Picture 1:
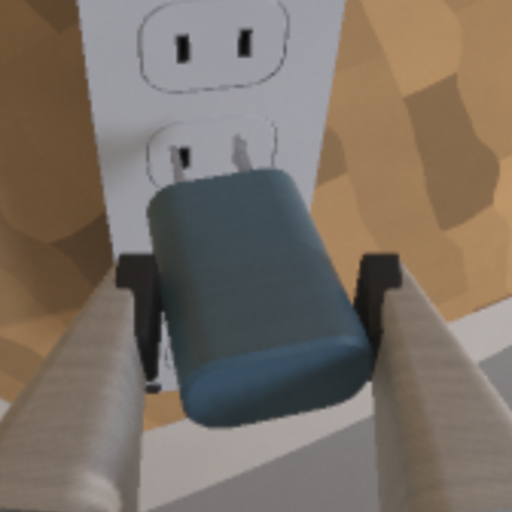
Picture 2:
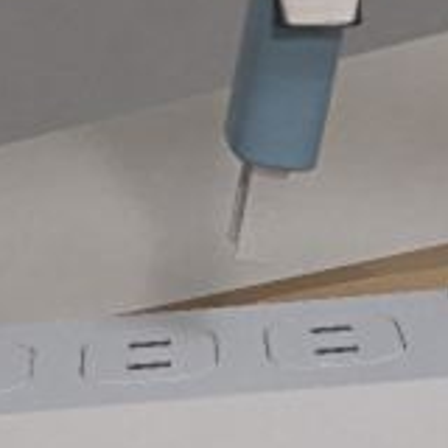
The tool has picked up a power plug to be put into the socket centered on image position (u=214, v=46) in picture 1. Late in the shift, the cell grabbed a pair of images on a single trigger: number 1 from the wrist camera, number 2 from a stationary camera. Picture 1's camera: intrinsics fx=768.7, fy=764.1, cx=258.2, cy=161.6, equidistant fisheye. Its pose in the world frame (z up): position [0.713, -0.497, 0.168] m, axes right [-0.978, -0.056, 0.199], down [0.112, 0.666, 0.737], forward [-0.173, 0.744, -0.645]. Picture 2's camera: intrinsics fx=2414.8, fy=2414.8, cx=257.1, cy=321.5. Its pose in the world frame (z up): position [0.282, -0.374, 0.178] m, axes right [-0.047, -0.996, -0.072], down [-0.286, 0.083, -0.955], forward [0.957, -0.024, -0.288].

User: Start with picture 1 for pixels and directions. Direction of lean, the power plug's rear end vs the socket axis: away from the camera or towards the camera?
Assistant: Towards

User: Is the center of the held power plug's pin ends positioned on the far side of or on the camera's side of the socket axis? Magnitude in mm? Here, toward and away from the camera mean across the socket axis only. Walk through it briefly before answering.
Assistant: Picture 1: tip at [205, 152], socket at [214, 46]
Picture 2: tip at [248, 253], socket at [333, 339]
Let g be the gap along the axis, d the offset away from picture 1's camera, and s the offset to the right in picture 1
s ≈ -6.4 mm
In picture 1 it looks 20.3 mm out along the axis: 0.65 g + 0.76 d + 0.02 s = 20.3
In picture 2 it looks 16.4 mm out along the axis: 0.95 g - 0.07 d - 0.29 s = 16.4
Solving: g = 16.3 mm, d = 13.0 mm
Answer: Far side, 13.0 mm

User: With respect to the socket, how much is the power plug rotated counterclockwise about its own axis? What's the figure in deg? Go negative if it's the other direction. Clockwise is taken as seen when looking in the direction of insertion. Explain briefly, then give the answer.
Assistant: Across its tip, its midline runs from [170, 158] to [240, 147]
Matched to the socket, that would run from [170, 156] to [240, 148]
So it's rolled about 3° counterclockwise
Answer: 3

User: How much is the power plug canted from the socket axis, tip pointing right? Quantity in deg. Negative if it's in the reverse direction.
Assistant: -3
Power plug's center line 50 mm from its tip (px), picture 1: [261, 328]
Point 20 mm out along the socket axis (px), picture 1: [231, 114]
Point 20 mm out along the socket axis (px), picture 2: [326, 231]
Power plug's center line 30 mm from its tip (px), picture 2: [280, 90]
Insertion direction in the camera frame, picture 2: [0.07, 0.95, 0.29]
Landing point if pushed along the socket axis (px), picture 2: [254, 339]
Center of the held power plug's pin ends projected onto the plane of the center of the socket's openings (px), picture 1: [194, 97]
